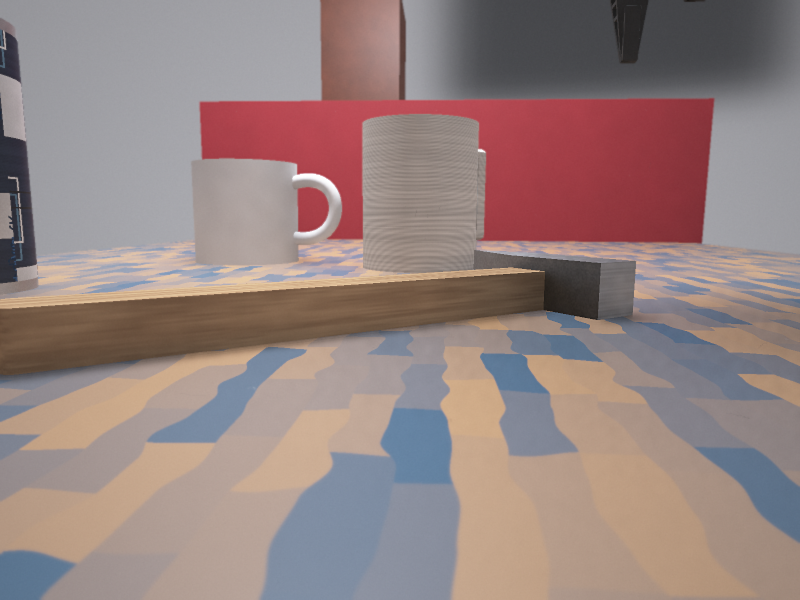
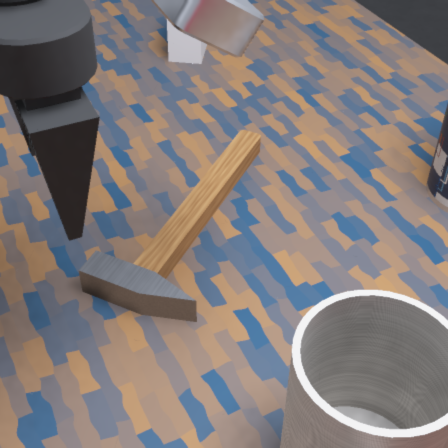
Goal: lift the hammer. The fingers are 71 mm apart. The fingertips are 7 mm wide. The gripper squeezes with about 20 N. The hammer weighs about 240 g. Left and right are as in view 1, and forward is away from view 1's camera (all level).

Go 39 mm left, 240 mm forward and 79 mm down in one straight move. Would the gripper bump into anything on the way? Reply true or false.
true
